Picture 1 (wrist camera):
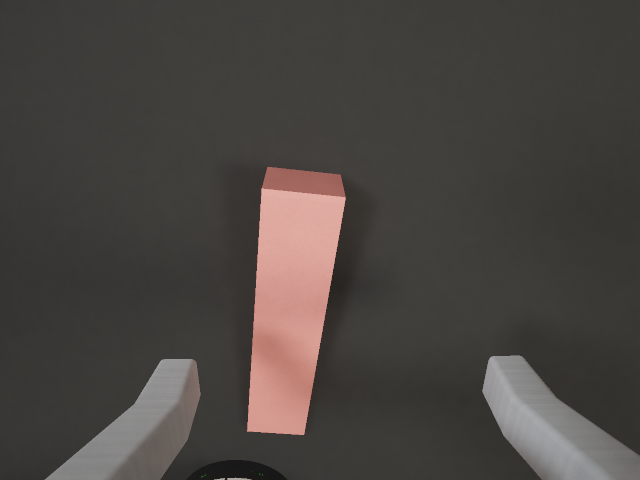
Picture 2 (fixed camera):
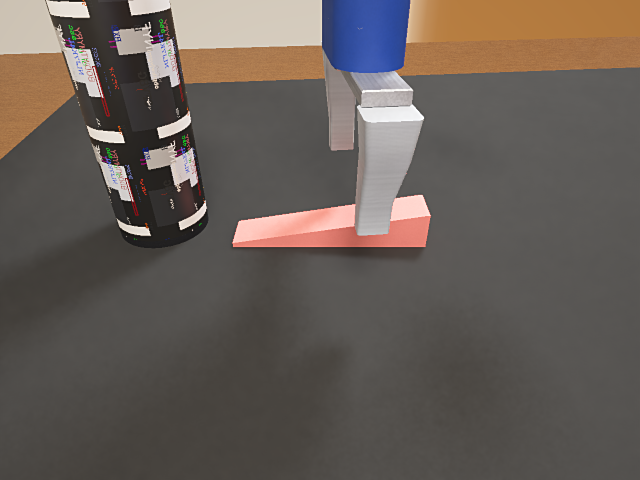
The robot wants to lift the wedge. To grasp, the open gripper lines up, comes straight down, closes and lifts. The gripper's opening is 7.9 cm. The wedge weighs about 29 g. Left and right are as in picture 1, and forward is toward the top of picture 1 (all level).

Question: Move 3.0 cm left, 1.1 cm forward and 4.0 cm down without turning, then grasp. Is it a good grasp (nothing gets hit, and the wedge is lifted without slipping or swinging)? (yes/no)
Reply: yes

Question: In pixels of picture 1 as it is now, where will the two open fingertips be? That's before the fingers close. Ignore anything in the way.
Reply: (131, 273) and (364, 272)

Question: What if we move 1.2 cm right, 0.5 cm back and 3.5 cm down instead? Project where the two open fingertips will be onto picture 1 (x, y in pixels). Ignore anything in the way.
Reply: (256, 319) and (483, 318)

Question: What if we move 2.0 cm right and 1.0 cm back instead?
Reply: (272, 405) and (547, 401)
